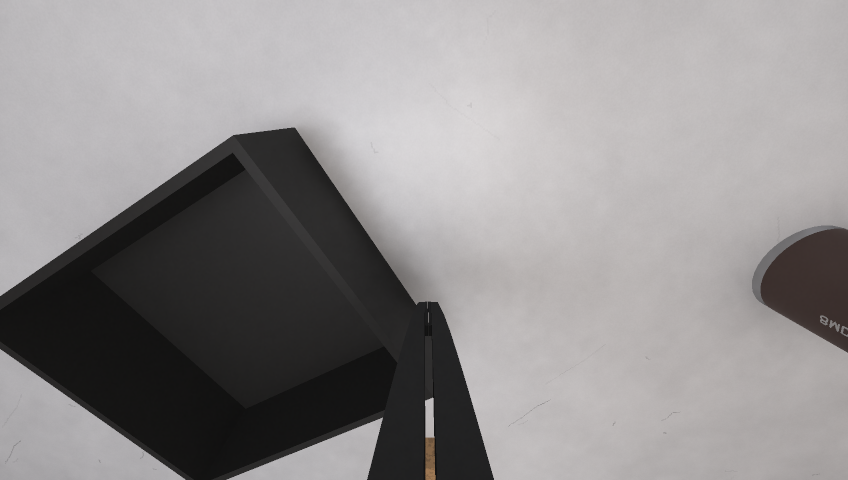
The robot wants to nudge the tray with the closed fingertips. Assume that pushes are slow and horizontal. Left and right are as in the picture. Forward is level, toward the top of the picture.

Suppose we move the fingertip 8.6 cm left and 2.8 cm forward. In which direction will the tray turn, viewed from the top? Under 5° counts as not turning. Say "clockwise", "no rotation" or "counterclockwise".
counterclockwise

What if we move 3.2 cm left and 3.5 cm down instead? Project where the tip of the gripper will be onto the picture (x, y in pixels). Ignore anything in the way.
(370, 268)

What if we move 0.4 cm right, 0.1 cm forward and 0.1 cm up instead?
(437, 306)
